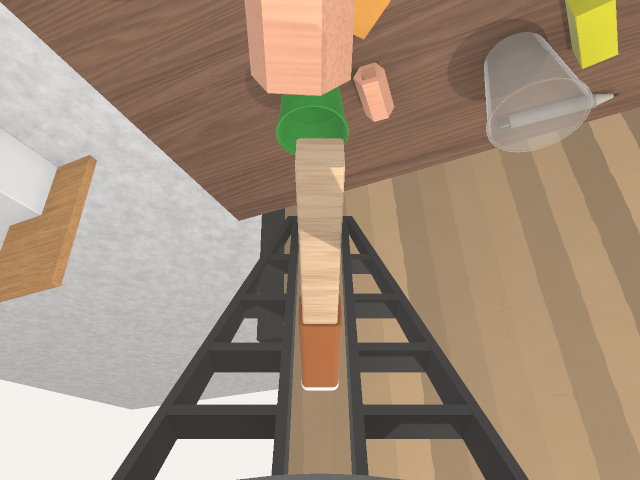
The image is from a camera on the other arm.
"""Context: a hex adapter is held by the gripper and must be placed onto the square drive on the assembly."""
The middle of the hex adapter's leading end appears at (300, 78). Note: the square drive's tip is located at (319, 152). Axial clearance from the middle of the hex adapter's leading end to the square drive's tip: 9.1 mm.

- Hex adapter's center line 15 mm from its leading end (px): (299, 20)
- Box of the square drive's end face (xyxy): [294, 138, 345, 167]
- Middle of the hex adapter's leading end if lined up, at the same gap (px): (319, 121)
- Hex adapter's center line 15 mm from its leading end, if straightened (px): (298, 23)
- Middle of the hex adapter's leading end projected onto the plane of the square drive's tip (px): (301, 107)
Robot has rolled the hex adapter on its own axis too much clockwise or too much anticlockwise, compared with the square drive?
clockwise
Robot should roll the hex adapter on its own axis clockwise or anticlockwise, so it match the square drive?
anticlockwise
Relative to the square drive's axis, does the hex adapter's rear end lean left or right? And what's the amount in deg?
Right, 1°
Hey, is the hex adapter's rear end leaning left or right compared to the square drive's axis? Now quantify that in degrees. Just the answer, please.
Right, 1°
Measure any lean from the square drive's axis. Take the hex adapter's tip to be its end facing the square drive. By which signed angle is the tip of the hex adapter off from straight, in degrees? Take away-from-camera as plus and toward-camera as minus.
-7°
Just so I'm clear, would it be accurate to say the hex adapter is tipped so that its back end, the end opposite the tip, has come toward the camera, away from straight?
No
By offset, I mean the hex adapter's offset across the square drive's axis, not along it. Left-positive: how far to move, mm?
-4.9 mm
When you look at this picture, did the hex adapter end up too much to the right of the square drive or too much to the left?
left
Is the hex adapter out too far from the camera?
Yes
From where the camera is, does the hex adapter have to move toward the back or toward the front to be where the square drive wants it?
front
